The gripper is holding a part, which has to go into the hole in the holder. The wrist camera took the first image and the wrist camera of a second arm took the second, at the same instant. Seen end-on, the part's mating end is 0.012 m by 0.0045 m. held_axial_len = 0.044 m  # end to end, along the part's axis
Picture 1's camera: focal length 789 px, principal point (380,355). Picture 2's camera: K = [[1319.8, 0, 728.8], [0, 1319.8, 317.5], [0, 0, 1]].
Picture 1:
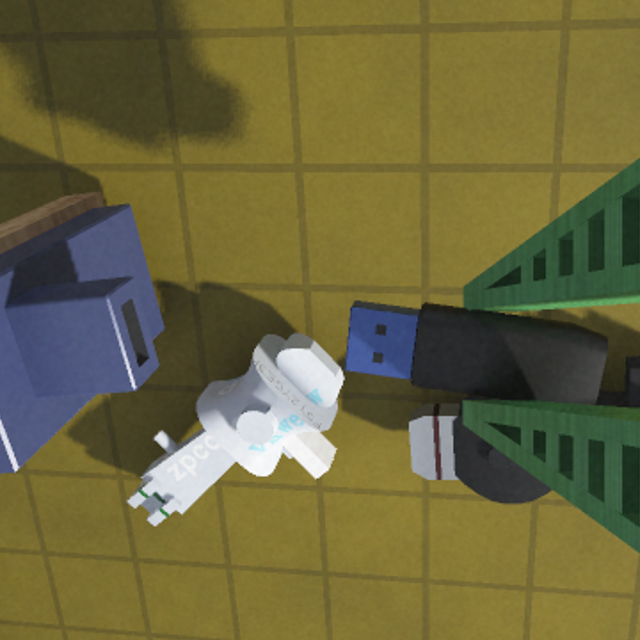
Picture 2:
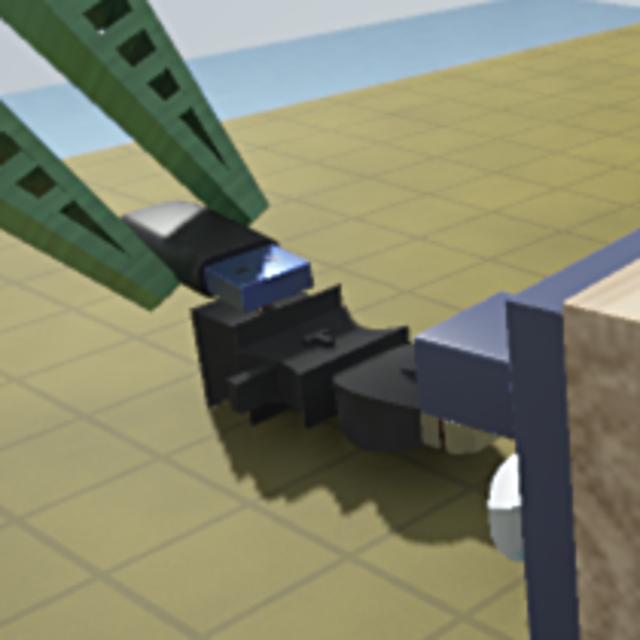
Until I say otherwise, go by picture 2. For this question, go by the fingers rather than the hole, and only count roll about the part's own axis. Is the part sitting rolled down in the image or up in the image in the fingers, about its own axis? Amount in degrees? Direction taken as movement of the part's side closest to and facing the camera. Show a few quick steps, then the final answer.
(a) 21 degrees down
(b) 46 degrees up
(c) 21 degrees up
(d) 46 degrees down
Across its leading end, its midline runs from (275,274) to (281,300)
Square in the fingers, that would run from (271,276) to (285,298)
So it's rolled about 21° up in the image
Answer: c
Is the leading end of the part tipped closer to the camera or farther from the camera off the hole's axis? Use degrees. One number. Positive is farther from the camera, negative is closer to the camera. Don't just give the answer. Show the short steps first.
Leading end at (278,287)
30 mm back along its center line: (188,241)
If it were straight, that would be at (148,253)
The difference has a component of 31.9 px farther from the camera
At about 5.0 px/mm, that's 31.9 / 5.0 = 6.4 mm
Its rear end leans asin(6.4 / 30) = 12° that way, so its leading end points closer to the camera
Answer: -12
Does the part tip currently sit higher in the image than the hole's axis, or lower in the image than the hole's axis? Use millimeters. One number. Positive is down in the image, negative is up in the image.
-2.0
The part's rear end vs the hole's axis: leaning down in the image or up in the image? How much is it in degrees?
7 degrees up
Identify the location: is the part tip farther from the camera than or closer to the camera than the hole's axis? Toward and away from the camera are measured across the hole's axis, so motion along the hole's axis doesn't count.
farther
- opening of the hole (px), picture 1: (135,332)
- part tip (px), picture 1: (349,335)
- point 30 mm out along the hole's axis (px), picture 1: (290,317)
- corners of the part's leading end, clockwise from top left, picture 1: (354,299), (348,361), (344,370), (350,306)
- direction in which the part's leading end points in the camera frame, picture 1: [-0.99, -0.14, 0.08]
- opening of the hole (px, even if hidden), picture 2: (461,350)
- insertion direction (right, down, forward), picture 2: [0.87, 0.20, -0.45]
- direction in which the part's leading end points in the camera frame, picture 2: [0.72, 0.27, -0.64]
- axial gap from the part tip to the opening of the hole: 40.0 mm
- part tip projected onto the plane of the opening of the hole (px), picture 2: (482,340)
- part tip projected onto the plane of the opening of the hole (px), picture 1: (142,354)
